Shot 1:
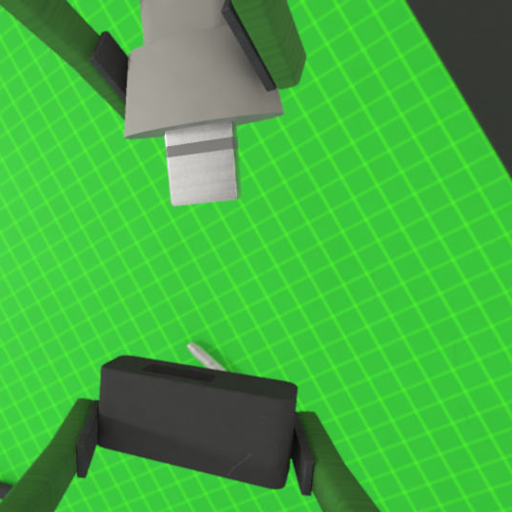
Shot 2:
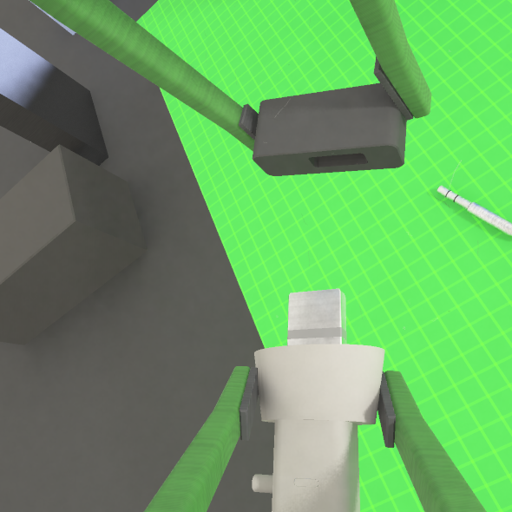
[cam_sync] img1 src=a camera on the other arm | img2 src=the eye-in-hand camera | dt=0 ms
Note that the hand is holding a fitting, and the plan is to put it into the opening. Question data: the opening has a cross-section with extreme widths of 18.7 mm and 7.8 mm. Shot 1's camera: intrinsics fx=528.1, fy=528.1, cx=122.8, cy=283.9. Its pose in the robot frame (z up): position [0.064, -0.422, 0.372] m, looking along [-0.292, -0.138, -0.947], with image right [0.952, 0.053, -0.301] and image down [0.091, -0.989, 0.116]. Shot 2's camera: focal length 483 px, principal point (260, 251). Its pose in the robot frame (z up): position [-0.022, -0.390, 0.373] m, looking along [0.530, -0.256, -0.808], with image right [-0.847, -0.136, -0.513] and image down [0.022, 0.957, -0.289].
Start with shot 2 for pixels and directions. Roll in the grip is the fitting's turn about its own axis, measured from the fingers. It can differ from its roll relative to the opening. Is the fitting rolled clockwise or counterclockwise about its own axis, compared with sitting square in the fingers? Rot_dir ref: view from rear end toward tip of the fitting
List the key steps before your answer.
Across its tip, its midline runs from (292, 295) to (342, 291)
Square in the fingers, that would run from (291, 293) to (342, 293)
So it's rolled about 18° counterclockwise
Answer: counterclockwise
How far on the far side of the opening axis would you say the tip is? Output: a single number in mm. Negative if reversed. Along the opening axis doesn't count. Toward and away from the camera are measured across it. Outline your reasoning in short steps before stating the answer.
Shot 2: tip at (316, 293), opening at (337, 160)
Shot 1: tip at (206, 202), opening at (179, 372)
Let g be the gap along the axis, d the offset away from shot 2's camera, and s the offset to the right in shot 2
s ≈ -2.5 mm
In shot 2 it looks 41.1 mm out along the axis: 0.9 g + 0.43 d = 41.1
In shot 1 it looks 3.7 mm across the axis (right is positive): 0.58 d - 0.81 s = 3.7
Solving: g = 44.3 mm, d = 2.9 mm
Answer: 2.9
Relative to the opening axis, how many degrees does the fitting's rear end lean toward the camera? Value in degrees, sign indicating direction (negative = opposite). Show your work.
If it were straight, the fitting would be seen about 80° from end-on
It's seen about 72° from end-on
Its rear end leans 80 - 72 = 8° toward the camera, so its tip points away from the camera
Answer: 8
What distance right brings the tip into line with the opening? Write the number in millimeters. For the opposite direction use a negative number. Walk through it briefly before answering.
Tip at (316, 293), opening at (337, 160)
Gap along the axis ≈ 44.2 mm
Pushed straight in, it lands at (329, 163)
Its miss has a component of 7.7 px left
Scale that way ≈ 3.05 px/mm
Offset = 7.7 / 3.05 = 2.5 mm
Answer: 2.5
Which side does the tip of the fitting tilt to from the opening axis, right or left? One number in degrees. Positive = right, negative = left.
-5
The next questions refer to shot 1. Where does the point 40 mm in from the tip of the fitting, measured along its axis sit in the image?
(192, 33)
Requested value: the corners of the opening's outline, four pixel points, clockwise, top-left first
(140, 370), (150, 363), (217, 374), (210, 382)
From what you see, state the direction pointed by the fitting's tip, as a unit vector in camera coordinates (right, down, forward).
[0.11, 0.98, 0.16]
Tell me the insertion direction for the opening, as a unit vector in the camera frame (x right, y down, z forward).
[-0.06, 0.99, 0.12]
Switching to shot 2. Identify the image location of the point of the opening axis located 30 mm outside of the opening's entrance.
(329, 248)
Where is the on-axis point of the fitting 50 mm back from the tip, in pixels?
(316, 468)
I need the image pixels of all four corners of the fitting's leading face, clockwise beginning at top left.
(289, 293), (339, 288), (344, 294), (295, 298)
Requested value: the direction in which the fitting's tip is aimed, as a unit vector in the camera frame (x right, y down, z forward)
[0.05, -0.92, 0.39]
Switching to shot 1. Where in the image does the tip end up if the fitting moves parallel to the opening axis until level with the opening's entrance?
(193, 372)
